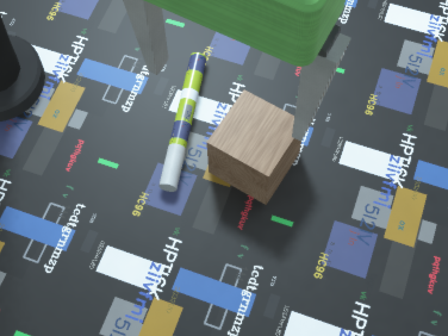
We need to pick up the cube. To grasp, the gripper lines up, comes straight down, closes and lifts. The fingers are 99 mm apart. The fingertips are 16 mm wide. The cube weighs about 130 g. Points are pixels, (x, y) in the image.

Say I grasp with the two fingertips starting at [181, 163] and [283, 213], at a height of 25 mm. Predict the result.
The fingers miss it, and close on air.
